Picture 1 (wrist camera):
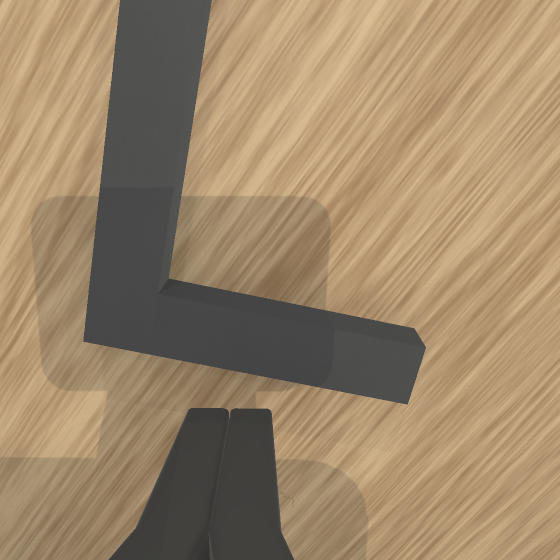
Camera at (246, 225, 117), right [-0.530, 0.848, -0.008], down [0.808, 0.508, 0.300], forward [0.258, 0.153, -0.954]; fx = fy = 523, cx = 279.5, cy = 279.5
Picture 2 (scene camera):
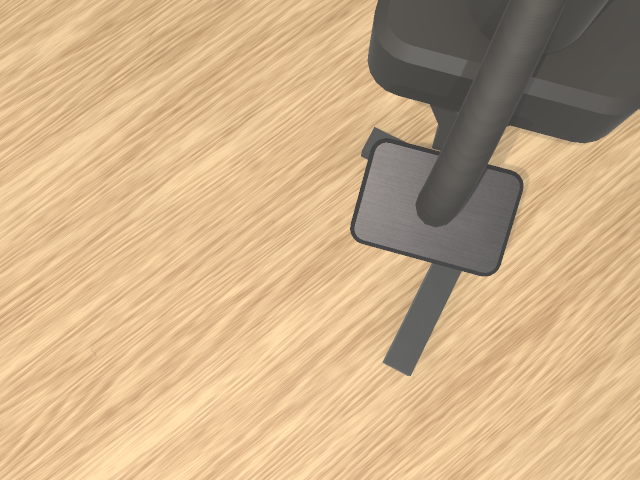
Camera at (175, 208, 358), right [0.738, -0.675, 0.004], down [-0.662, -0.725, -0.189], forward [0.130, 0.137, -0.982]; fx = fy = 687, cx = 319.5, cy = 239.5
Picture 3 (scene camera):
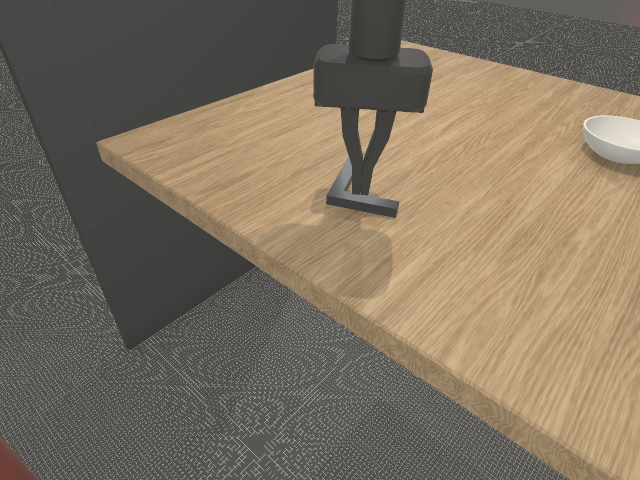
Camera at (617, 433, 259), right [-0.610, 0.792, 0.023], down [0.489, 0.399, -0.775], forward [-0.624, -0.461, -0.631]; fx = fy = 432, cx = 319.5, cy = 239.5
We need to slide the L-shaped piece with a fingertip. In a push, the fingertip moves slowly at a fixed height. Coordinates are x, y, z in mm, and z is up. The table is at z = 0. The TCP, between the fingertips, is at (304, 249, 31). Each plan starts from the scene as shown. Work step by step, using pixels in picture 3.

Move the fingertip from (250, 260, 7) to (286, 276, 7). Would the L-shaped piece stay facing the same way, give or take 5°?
Center of mass: (353, 185)
Path: (394, 190) to (390, 210)
Looking along the push, its line passes 45 mm left of the center of mass.
Pushing on the left turns it clockwise.
Answer: No.

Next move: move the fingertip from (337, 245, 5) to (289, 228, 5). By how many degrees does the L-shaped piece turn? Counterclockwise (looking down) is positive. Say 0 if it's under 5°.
Center of mass: (353, 185)
Path: (336, 224) to (349, 196)
Looking along the push, its line passes 1 mm right of the center of mass.
That leaves almost no lever to turn it.
Answer: 0
